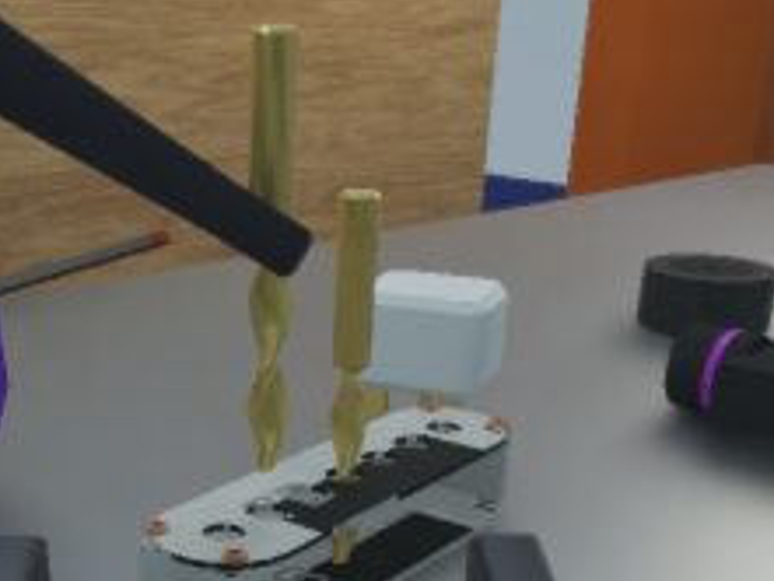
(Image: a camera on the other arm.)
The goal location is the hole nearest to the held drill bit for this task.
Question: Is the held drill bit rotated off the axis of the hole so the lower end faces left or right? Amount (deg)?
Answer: 0 deg
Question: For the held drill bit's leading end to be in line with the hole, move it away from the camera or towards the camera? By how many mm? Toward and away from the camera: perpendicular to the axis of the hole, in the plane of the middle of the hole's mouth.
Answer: away, 2.1 mm
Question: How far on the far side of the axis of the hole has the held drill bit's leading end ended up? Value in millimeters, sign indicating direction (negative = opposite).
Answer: -2.1
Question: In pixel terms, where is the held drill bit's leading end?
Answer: [266, 464]
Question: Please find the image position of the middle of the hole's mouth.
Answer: [266, 511]
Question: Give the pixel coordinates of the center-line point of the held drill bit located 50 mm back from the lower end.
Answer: [271, 208]
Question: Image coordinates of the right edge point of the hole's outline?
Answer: [288, 511]
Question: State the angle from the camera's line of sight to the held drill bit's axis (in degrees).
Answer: 68 deg
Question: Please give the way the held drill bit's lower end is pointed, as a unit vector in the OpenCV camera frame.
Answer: [0.00, 0.89, 0.46]
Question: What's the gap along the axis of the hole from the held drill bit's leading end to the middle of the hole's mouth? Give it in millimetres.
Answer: 11.2 mm
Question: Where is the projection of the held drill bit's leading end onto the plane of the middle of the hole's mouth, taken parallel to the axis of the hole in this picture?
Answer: [265, 515]
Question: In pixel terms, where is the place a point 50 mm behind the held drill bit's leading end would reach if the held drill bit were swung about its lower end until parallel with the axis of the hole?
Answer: [273, 207]
